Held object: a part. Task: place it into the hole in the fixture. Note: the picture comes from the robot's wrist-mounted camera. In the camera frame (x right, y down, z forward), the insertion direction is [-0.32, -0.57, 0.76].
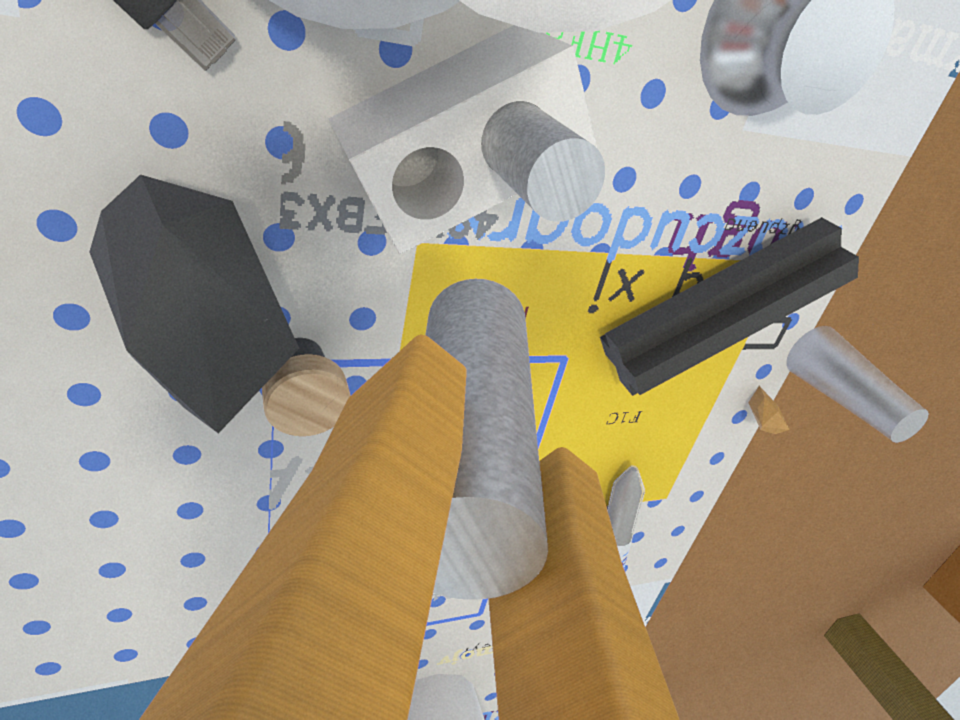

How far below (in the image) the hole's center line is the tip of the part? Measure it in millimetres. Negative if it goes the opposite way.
6.9
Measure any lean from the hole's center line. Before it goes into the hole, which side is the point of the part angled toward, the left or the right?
It's angled toward the right.
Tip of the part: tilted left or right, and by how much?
Right by 19.5°
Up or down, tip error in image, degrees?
Down 2.9°
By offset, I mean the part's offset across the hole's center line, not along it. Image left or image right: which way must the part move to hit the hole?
Image right
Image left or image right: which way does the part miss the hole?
Image left
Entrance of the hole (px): [428, 184]
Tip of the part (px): [476, 322]
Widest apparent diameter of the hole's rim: 75 px
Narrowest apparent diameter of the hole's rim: 69 px
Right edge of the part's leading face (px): [525, 322]
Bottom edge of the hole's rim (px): [430, 219]
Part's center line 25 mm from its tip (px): [474, 394]
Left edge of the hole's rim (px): [392, 189]
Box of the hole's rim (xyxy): [391, 147, 464, 219]
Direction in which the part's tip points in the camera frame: [0.01, -0.56, 0.83]
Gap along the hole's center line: 59.8 mm
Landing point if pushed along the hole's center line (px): [408, 210]
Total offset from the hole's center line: 9.3 mm
